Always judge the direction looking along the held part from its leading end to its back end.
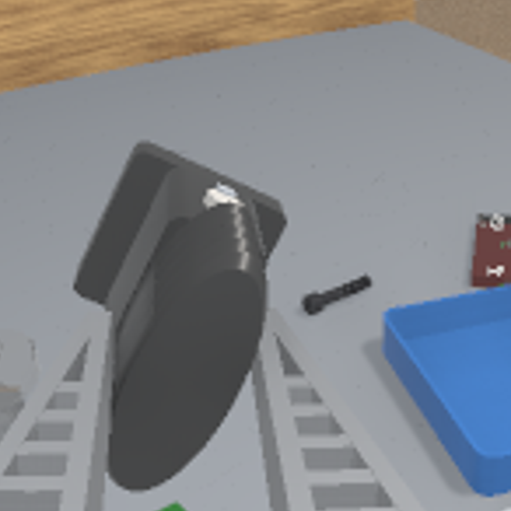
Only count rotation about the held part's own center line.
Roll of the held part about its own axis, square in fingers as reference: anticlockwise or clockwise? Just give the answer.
anticlockwise
